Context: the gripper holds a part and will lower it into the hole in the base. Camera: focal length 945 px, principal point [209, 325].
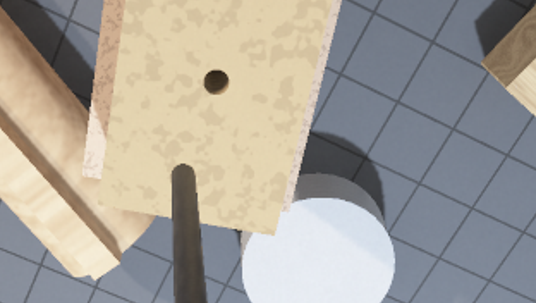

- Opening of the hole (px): [216, 82]
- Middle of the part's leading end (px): [183, 175]
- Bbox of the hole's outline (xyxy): [203, 69, 229, 95]
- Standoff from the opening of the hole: 27 mm
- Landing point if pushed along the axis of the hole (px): [188, 123]
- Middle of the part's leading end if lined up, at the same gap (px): [215, 129]
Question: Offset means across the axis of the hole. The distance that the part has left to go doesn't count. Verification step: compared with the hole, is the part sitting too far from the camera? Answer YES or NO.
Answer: YES
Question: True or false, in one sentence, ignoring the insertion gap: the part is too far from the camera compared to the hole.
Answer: True, it is too far from the camera.
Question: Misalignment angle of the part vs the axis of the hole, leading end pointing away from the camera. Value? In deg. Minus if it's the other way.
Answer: 4
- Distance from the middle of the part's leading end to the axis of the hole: 10 mm
